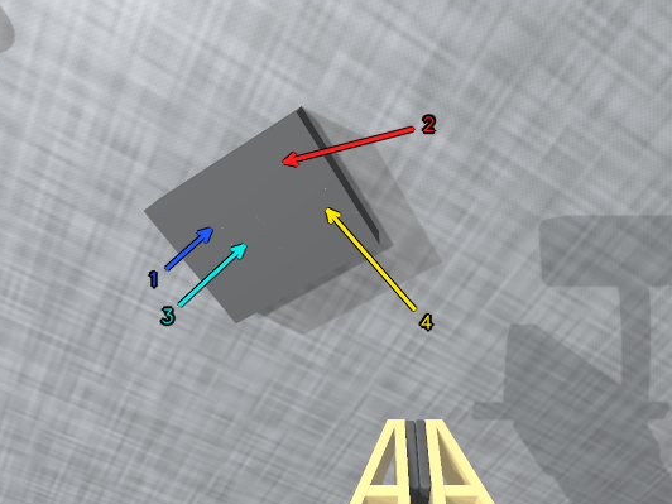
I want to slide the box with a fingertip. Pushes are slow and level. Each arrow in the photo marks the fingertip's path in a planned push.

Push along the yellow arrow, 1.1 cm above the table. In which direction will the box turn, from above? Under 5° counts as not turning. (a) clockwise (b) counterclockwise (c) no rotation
b
